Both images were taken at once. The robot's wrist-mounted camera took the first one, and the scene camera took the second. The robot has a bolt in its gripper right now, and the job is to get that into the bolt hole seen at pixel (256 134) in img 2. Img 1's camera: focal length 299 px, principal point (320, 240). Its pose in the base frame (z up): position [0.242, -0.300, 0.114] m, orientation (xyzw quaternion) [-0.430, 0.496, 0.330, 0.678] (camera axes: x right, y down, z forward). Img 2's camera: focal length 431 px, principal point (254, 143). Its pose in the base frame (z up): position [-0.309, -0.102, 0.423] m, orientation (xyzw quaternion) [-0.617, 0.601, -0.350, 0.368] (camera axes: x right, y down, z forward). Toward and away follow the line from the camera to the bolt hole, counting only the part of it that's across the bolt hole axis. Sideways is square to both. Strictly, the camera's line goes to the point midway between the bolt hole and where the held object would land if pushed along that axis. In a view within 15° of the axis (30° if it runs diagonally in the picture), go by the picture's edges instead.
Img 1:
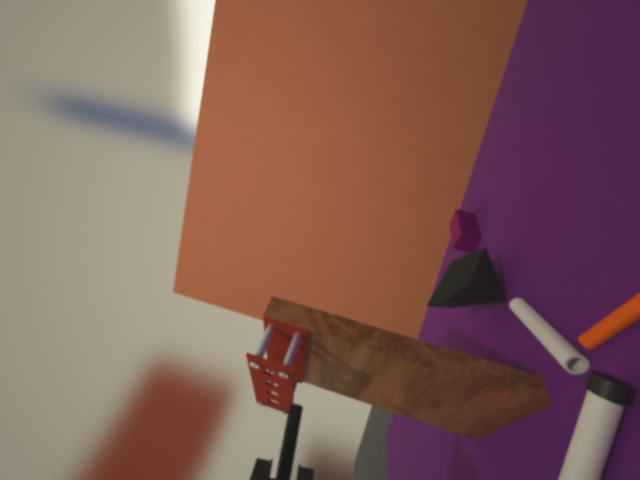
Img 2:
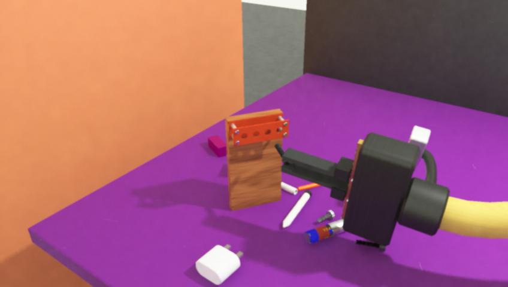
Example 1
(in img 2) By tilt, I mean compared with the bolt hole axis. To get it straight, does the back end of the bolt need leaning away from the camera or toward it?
Toward the camera
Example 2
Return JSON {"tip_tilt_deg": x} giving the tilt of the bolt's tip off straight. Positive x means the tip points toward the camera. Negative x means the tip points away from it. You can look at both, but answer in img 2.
{"tip_tilt_deg": 7}
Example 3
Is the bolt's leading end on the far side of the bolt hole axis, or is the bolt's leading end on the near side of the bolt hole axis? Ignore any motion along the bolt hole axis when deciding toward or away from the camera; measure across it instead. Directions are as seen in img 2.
far side
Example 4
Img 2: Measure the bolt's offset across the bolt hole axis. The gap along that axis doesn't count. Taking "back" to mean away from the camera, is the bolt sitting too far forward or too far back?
too far back
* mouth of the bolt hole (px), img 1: (273, 394)
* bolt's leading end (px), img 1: (296, 406)
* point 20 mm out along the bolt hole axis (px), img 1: (260, 428)
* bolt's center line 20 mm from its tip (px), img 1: (288, 449)
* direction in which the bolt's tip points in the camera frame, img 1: [0.14, -0.70, 0.70]
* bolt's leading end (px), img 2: (277, 145)
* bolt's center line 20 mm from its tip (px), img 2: (282, 153)
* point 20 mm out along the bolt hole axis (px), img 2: (261, 140)
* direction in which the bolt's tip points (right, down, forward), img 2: [-0.33, -0.57, 0.75]
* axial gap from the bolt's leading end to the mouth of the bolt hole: 9 mm
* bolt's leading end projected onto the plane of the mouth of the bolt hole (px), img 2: (274, 142)
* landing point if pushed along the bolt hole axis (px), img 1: (301, 388)
